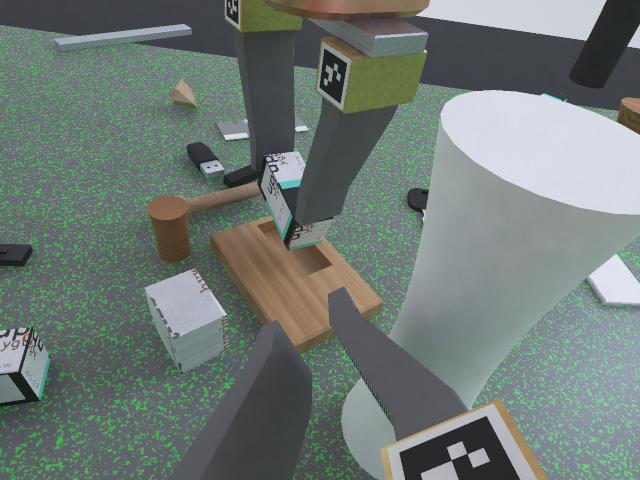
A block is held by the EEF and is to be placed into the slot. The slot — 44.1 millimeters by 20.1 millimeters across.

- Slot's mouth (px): (293, 244)
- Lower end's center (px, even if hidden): (288, 213)
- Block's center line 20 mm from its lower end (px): (297, 187)
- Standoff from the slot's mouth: 16.3 mm
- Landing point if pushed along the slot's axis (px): (286, 236)
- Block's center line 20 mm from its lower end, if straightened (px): (291, 180)
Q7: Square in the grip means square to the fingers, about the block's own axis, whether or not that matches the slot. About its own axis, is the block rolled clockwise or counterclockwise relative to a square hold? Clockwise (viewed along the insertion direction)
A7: Clockwise
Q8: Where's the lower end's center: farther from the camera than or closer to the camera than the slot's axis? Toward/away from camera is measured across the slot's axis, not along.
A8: Farther
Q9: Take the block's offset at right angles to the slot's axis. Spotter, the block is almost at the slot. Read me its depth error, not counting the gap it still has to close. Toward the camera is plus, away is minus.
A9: -5.3 mm
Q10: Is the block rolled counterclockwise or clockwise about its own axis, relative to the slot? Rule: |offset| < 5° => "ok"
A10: Clockwise
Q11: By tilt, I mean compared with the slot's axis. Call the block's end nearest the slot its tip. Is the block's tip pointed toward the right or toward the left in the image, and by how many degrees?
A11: Toward the left, 9°
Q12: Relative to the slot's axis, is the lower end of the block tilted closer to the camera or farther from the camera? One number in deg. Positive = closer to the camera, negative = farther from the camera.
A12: -12
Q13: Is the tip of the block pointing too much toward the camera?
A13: No
